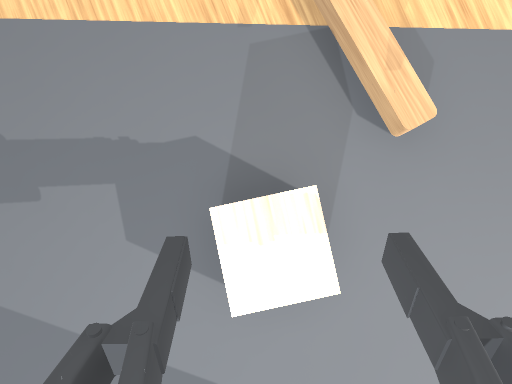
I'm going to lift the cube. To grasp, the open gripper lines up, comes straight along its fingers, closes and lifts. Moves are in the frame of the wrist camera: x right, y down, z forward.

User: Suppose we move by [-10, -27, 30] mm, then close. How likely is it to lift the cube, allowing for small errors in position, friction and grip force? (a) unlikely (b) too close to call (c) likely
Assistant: b
